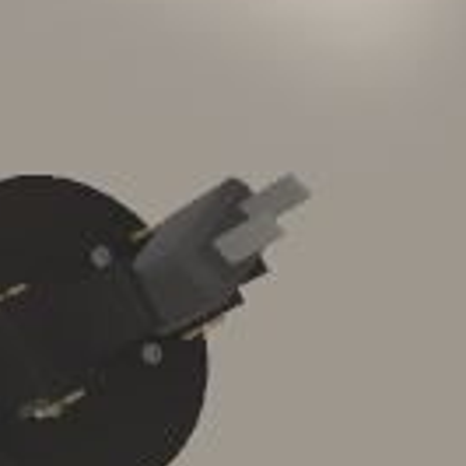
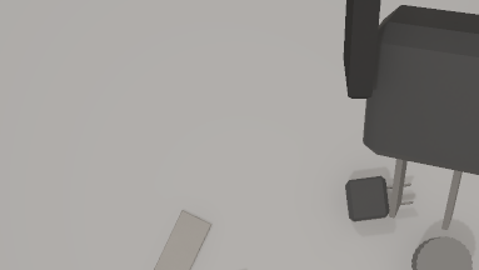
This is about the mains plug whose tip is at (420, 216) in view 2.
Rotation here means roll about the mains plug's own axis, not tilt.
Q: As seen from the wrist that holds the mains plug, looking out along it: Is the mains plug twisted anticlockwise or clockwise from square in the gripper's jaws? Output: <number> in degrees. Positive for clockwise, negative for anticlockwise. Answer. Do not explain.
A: 21

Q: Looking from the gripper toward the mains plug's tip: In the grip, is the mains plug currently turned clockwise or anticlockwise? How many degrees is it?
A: clockwise, 21°

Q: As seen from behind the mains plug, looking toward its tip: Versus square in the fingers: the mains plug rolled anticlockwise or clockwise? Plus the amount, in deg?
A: clockwise, 21°

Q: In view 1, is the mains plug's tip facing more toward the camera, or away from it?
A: toward

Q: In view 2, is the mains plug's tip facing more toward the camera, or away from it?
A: away
